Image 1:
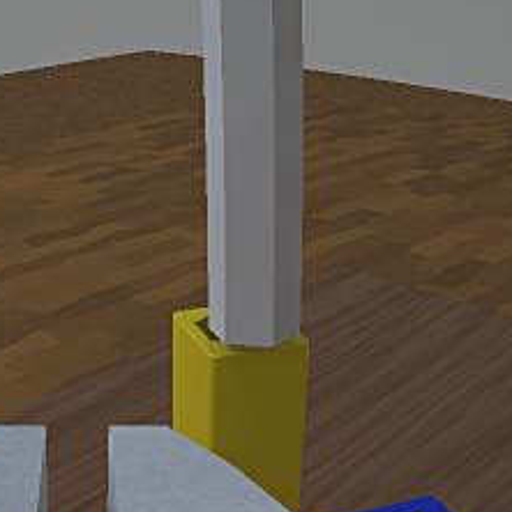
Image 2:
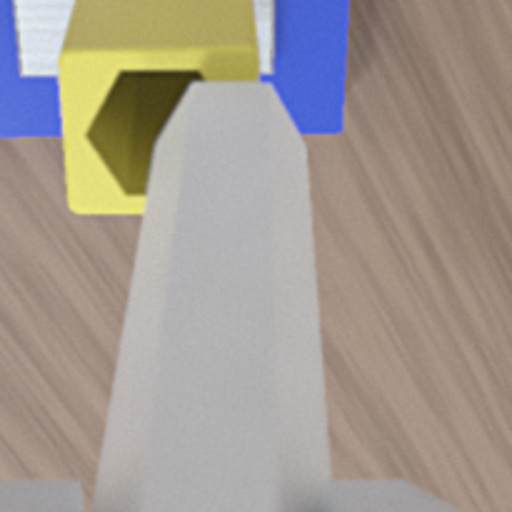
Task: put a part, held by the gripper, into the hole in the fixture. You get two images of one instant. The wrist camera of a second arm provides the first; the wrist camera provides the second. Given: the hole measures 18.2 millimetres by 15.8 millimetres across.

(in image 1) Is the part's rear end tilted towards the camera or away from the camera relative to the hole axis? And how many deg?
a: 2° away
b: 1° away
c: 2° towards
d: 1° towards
a
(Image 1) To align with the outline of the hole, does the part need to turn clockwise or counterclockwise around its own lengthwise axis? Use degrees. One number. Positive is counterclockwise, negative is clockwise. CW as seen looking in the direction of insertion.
+1
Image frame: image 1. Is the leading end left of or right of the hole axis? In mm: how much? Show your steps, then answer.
Leading end at [254, 335], hole at [239, 325]
Gap along the axis ≈ 1.3 mm
Pushed straight in, it lands at [253, 342]
Its miss has a component of 15.1 px right
Scale that way ≈ 5.15 px/mm
Offset = 15.1 / 5.15 = 2.9 mm
So: 2.9 mm right
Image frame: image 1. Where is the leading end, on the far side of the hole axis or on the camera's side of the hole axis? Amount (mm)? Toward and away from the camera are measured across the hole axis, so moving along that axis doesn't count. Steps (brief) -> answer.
Image 1: leading end at [254, 335], hole at [239, 325]
Image 2: leading end at [231, 141], hole at [161, 134]
Let g be the gap along the axis, d the offset away from image 1's camera, and s the offset to the right in image 1
s ≈ 2.9 mm
In image 1 it looks -1.8 mm out along the axis: 0.92 g + 0.4 d = -1.8
In image 2 it looks 8.2 mm across the axis (right is positive): -0.95 d + 0.31 s = 8.2
Solving: g = 1.4 mm, d = -7.7 mm
So: 7.7 mm to the camera's side
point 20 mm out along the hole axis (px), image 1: [240, 229]
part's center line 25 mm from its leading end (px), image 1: [254, 208]
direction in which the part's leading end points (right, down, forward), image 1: [0.06, 0.92, 0.39]
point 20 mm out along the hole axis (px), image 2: [156, 206]
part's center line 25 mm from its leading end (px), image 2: [226, 235]
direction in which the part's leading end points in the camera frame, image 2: [0.04, -0.54, 0.84]
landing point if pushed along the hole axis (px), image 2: [230, 136]
